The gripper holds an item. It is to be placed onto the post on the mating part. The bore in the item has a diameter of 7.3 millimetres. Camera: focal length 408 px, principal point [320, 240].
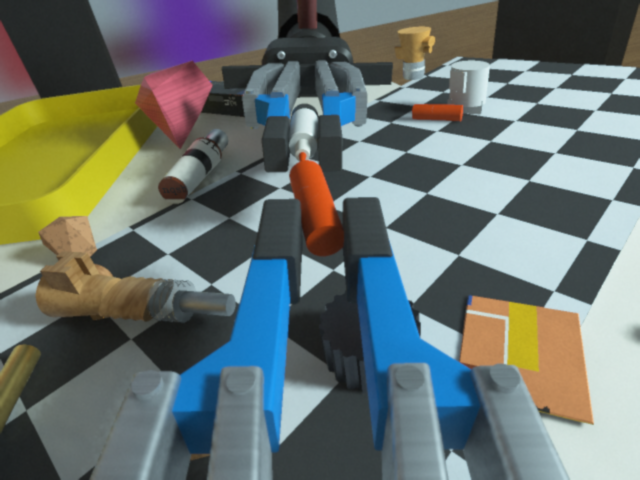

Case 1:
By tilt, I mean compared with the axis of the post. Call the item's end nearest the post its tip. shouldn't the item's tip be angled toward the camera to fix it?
no
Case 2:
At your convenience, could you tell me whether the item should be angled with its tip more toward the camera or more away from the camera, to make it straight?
Away
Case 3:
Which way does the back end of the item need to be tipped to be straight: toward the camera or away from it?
The back end needs to be tipped toward the camera.
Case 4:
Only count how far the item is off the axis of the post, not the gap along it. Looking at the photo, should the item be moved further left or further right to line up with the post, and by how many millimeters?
Further left, 1 mm
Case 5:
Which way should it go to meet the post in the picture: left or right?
Left
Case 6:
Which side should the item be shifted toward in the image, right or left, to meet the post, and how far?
Left, 1 mm
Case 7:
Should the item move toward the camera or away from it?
away
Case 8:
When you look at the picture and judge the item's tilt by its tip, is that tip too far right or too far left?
The tip is too far left.
